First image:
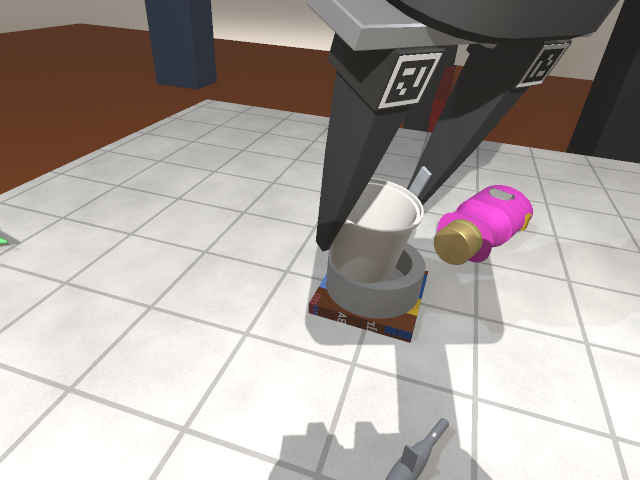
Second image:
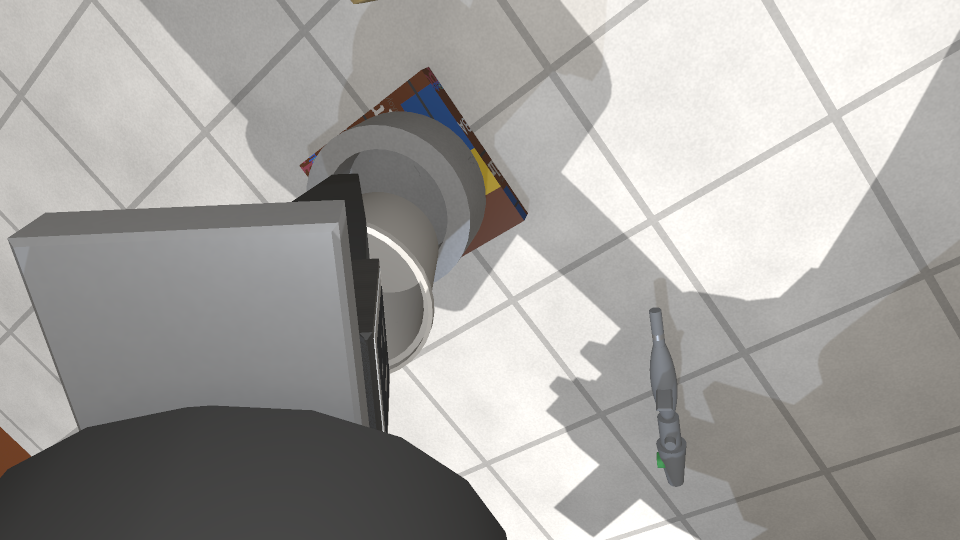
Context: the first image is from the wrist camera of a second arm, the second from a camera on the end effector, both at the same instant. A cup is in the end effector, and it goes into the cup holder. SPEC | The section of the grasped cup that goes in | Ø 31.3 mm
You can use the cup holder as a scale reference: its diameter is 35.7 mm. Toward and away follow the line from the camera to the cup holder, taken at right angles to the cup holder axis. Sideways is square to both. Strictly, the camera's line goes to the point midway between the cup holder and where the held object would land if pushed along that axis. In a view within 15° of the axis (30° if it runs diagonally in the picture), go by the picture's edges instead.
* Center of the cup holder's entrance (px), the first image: (376, 258)
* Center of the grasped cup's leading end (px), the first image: (362, 260)
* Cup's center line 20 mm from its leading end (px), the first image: (369, 227)
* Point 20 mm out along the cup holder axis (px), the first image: (381, 224)
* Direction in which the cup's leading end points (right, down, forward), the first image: [-0.11, 0.78, 0.62]
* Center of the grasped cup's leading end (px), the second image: (383, 244)
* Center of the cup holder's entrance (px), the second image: (386, 212)
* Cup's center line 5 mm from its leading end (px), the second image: (378, 252)
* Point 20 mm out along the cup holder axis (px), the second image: (355, 240)
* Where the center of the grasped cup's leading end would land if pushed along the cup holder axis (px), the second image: (386, 242)
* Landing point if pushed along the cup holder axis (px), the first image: (361, 263)
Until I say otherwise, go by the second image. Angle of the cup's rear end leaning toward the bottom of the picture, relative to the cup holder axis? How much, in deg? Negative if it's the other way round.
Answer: 5
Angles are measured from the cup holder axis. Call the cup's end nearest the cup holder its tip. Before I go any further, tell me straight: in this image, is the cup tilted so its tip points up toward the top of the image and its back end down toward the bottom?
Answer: Yes
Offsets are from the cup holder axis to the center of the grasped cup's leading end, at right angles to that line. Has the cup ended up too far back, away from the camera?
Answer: Yes
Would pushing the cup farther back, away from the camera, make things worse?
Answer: Yes
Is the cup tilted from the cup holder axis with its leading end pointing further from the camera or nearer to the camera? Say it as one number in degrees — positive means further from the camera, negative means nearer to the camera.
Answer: 4
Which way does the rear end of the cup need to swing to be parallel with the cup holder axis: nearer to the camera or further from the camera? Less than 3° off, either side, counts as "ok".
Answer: Further
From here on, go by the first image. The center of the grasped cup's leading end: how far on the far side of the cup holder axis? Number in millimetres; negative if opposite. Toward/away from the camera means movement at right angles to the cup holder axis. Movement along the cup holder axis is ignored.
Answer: -6.0
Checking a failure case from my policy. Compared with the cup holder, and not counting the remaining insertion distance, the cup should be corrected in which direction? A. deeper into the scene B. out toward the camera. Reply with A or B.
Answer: A
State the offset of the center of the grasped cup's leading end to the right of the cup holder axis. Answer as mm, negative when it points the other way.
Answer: -6.9
